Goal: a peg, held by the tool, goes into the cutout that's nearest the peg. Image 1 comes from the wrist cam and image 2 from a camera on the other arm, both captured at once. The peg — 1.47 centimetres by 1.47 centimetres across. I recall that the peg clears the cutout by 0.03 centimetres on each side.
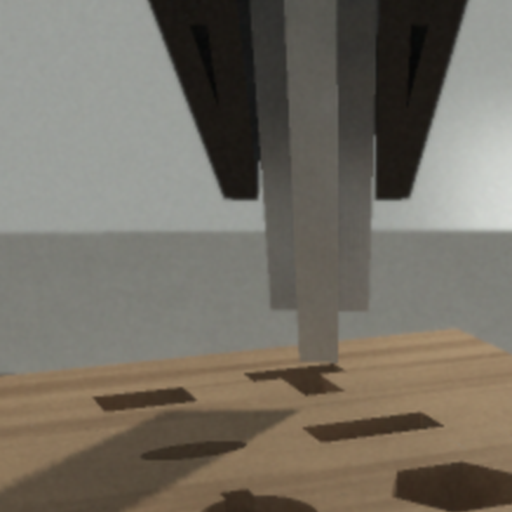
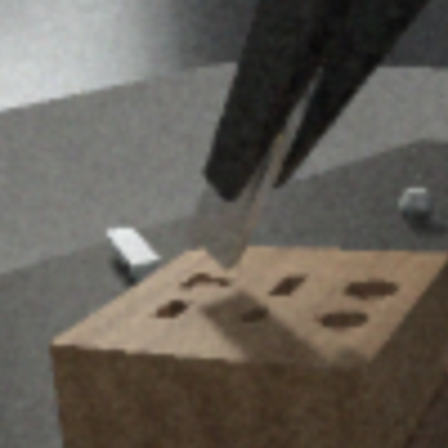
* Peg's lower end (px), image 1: (319, 325)
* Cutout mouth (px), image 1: (306, 380)
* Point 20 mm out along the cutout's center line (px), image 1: (304, 243)
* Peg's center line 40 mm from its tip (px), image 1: (314, 81)
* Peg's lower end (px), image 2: (216, 252)
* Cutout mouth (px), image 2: (209, 281)
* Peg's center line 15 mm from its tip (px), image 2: (231, 214)
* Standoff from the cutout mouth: 9 mm
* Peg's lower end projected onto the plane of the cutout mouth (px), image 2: (218, 280)
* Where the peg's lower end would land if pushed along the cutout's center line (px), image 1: (320, 383)

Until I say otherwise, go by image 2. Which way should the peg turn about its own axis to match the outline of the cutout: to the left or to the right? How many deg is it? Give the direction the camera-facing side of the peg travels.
Right, 23°

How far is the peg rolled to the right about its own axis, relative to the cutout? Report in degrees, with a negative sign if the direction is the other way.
-23

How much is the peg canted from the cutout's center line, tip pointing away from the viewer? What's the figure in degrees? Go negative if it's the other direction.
25

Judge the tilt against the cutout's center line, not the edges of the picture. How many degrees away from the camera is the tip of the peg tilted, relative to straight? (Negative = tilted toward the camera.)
25°

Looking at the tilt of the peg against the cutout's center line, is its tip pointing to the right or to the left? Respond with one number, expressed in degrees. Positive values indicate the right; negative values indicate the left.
-21

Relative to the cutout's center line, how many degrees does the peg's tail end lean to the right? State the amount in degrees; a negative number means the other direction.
21
